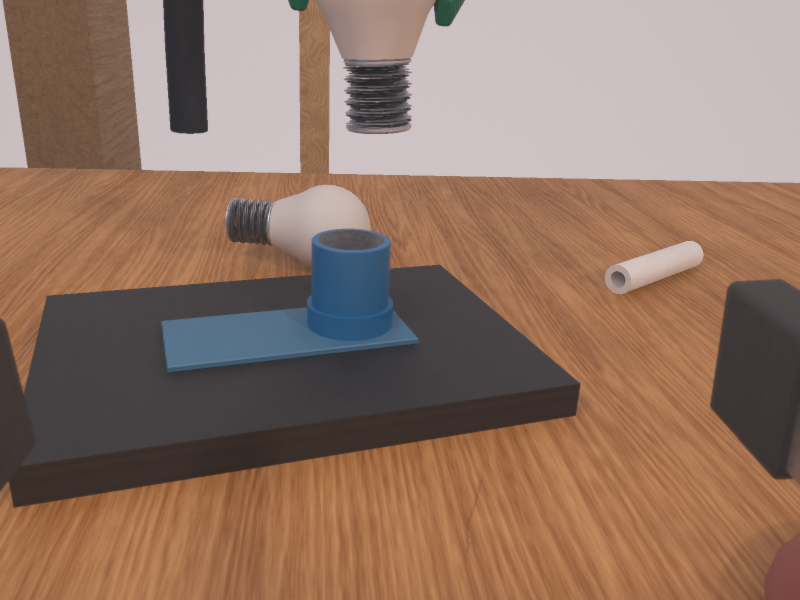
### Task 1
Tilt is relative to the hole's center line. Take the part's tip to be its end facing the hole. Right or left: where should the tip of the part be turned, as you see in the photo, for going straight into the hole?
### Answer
left
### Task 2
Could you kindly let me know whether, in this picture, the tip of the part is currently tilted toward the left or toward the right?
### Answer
The tip is tilted toward the right.
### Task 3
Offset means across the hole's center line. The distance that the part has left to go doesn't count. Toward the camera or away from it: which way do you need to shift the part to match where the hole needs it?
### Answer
Toward
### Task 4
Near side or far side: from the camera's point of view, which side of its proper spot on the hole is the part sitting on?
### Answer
Far side
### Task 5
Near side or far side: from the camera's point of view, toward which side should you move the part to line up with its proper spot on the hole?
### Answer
Near side
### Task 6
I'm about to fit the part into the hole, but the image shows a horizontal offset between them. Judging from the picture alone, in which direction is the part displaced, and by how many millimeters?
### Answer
Right, 9.7 mm.
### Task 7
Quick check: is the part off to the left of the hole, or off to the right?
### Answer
It's off to the right.
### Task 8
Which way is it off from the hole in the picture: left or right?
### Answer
Right
